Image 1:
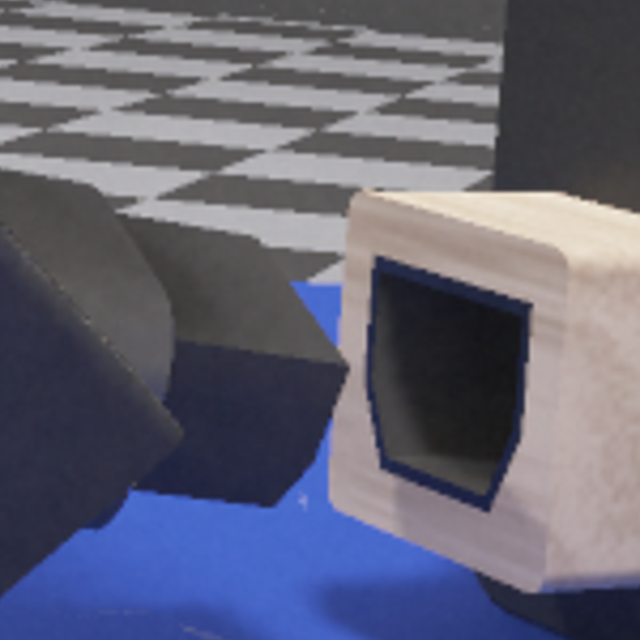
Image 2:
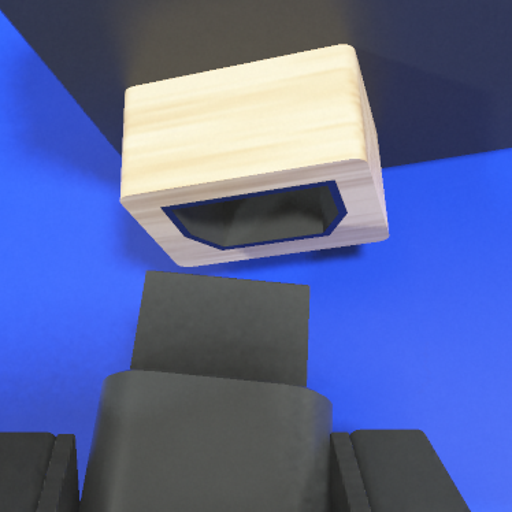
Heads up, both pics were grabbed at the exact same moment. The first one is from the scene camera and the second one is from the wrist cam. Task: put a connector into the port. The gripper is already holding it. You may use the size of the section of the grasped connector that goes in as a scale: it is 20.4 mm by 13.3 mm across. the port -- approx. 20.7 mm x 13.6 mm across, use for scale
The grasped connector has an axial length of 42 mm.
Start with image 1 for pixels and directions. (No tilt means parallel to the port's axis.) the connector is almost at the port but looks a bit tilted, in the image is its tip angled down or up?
its tip is angled down.
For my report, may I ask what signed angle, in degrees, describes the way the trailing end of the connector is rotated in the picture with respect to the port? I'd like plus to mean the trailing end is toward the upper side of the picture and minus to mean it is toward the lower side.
+9°
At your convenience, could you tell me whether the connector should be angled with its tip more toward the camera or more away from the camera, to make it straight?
Away
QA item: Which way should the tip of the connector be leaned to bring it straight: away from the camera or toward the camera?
The tip should be leaned 2° away from the camera.
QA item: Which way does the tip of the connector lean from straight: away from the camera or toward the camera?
The tip leans 2° toward the camera.
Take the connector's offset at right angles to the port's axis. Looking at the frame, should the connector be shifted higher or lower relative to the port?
Lower
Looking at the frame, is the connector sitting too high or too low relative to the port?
Too high
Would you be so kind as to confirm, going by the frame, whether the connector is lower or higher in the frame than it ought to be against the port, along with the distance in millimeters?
Higher, 1 mm
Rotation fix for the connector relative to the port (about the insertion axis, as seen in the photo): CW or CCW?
CCW
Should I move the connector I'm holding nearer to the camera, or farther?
I should move it nearer.
